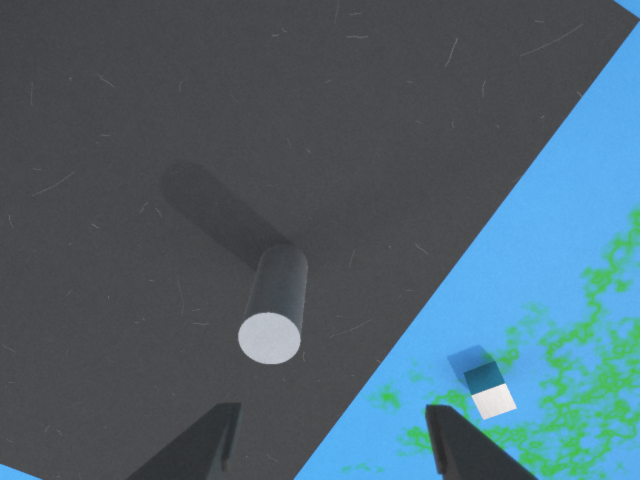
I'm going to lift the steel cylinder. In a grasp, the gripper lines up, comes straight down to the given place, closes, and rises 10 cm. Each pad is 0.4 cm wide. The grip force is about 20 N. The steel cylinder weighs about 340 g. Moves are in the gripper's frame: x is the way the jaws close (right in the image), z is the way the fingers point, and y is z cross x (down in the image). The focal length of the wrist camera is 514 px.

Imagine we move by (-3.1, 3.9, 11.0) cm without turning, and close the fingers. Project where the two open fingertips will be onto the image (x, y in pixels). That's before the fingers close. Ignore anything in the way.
(221, 307) and (316, 307)

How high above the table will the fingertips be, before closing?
5.1 cm

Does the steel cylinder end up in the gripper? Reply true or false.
true

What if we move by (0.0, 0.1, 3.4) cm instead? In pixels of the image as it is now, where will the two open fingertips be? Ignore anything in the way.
(260, 333) and (407, 334)

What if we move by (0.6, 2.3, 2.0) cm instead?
(278, 418) and (429, 420)

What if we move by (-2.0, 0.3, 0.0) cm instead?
(167, 416) and (346, 418)

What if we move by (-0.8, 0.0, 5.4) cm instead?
(244, 297) and (376, 297)

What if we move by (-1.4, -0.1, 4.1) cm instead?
(221, 314) and (363, 315)

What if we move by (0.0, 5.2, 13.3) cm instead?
(290, 306) and (377, 306)
